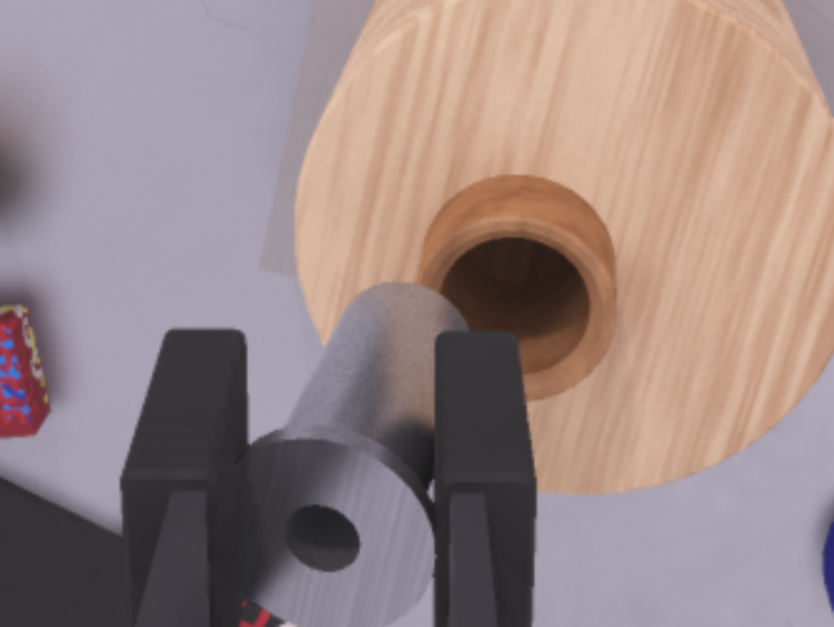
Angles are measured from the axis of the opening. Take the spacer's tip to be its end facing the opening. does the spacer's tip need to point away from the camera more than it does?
yes

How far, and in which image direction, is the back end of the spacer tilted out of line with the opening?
6° to the left

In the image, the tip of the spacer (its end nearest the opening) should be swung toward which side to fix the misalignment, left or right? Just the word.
left

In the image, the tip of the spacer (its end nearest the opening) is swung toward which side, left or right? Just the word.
right

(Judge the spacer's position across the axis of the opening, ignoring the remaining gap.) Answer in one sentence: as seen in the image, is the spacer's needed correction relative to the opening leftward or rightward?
Its needed correction is rightward.

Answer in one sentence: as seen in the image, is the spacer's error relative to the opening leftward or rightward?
Its error is leftward.

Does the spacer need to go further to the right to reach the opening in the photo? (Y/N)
Y
